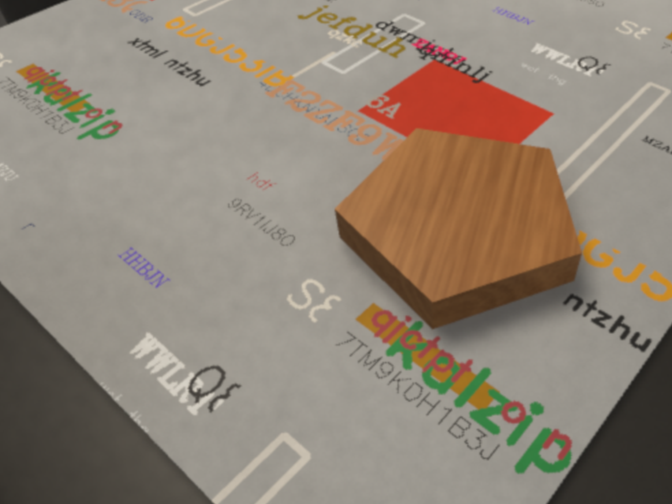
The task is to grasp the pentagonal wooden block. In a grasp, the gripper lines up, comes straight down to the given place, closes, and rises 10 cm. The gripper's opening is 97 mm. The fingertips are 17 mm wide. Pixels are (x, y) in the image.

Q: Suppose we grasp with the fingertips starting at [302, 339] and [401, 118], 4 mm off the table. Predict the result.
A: It slips out as the fingers close.
